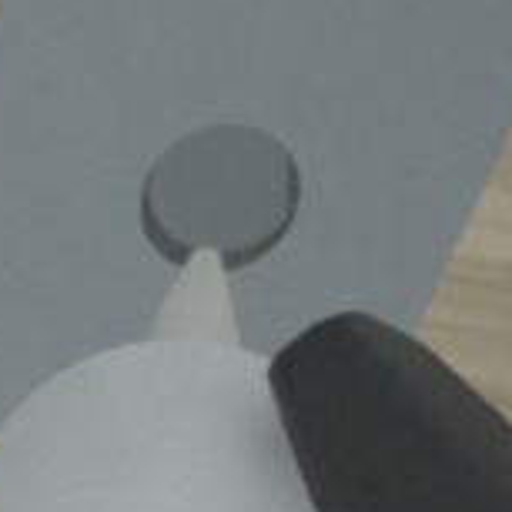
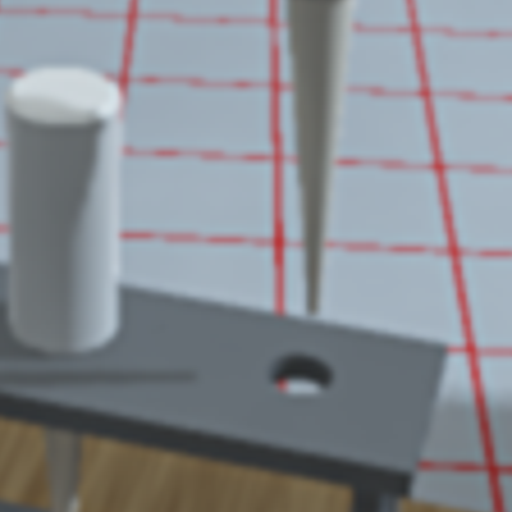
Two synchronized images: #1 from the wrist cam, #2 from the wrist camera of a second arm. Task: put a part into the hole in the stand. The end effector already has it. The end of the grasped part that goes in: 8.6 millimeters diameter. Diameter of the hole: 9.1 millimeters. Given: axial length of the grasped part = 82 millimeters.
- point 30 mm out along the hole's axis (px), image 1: (154, 356)
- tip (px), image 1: (204, 262)
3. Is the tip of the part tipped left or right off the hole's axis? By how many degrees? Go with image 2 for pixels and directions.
4° right
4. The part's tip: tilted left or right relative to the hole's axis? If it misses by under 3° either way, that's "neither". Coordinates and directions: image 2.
right
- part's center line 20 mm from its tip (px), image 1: (188, 350)
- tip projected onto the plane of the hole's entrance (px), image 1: (222, 217)
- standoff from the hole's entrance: 9.6 mm
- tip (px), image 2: (313, 313)
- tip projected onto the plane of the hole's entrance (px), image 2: (307, 372)
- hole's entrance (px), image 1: (218, 199)
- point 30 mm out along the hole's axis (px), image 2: (319, 178)
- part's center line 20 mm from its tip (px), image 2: (316, 175)
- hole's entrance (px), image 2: (300, 373)
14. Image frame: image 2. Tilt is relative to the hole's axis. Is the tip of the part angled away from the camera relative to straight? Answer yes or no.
no
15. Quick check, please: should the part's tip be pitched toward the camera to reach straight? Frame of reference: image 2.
No
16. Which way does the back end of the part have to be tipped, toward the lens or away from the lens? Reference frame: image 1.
Away from the lens
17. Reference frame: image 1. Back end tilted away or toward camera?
toward
